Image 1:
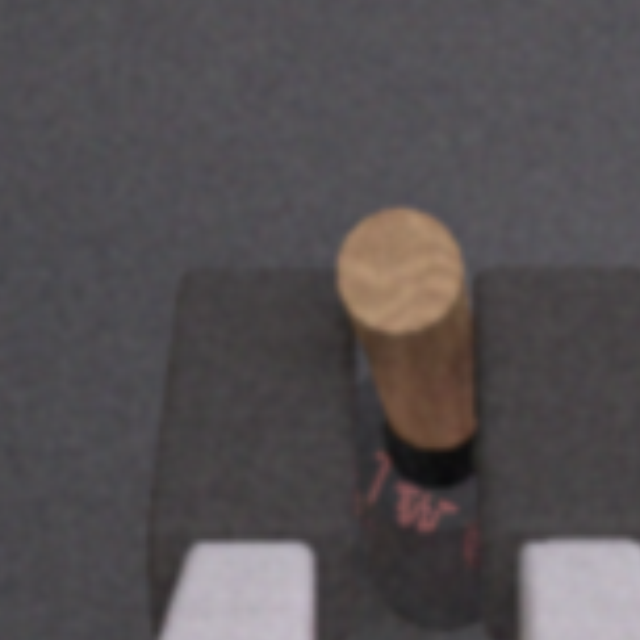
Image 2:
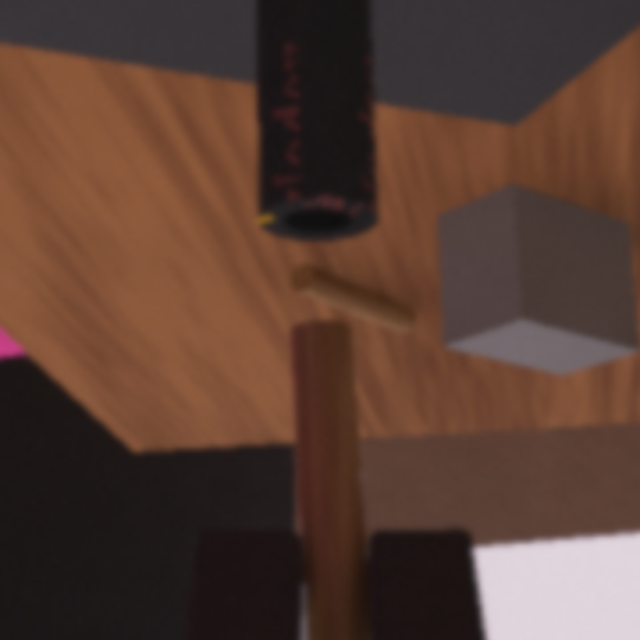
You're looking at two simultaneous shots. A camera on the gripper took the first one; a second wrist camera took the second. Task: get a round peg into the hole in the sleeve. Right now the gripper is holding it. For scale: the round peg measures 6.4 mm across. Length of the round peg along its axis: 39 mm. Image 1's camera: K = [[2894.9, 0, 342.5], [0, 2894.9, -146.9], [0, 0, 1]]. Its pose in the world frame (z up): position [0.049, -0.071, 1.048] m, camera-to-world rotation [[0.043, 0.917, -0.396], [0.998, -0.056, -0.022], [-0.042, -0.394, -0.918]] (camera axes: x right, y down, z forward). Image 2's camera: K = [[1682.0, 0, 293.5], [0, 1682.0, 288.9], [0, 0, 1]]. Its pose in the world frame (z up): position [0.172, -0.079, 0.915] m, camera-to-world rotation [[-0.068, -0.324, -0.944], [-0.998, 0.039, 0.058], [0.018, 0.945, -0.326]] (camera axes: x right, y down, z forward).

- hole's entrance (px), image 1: x=436, y=435
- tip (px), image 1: x=434, y=398
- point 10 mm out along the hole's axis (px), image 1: x=434, y=403
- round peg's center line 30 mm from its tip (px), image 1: x=409, y=306
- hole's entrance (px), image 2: x=318, y=220
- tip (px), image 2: x=320, y=330
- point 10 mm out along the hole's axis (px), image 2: x=320, y=311
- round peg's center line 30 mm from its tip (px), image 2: x=338, y=622
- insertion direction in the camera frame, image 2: [-0.02, -0.95, 0.33]
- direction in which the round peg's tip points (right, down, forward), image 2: [-0.05, -0.92, 0.38]
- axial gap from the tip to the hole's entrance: 12 mm
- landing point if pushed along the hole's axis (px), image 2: x=318, y=220
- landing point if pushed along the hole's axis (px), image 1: x=437, y=437
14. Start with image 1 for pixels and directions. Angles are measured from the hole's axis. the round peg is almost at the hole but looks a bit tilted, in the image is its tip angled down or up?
its tip is angled up.
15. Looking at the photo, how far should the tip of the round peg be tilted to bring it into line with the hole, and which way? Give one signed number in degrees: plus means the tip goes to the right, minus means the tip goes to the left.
-1.9°
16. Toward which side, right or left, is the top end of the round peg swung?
left
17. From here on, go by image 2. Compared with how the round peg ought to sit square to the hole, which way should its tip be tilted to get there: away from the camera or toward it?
Toward it
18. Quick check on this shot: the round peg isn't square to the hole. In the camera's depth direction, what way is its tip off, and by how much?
Away from the camera, 3.1°
